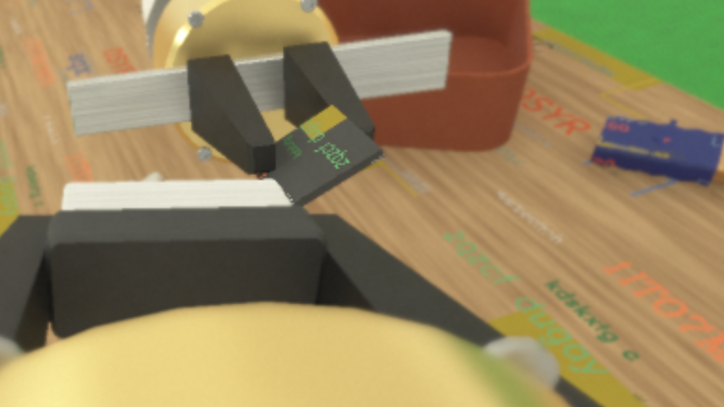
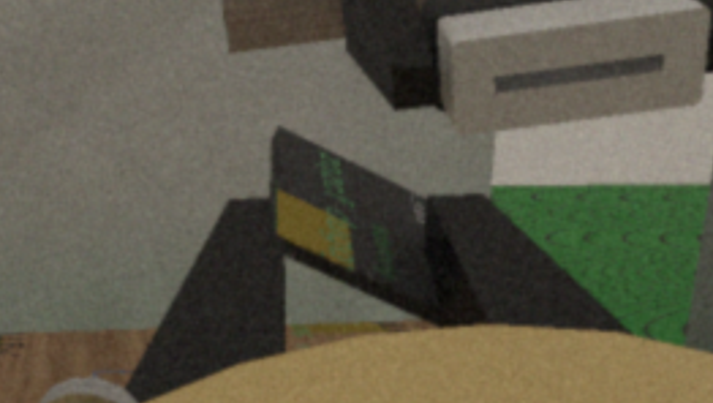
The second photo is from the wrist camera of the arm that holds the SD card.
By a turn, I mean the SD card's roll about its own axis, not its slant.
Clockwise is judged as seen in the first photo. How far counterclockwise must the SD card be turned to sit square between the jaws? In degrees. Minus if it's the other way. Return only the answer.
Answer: -29
